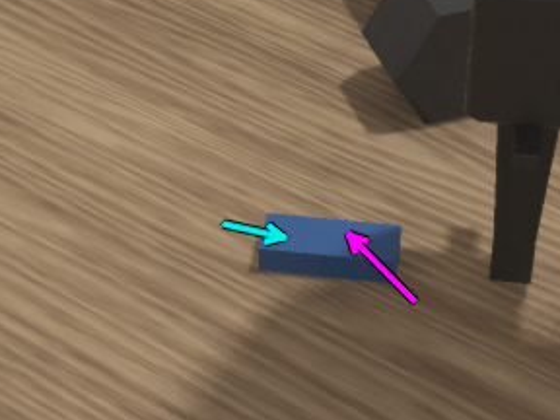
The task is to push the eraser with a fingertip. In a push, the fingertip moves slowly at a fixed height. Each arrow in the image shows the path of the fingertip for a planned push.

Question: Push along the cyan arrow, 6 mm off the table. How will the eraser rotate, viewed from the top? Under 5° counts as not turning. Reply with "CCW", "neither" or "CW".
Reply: neither
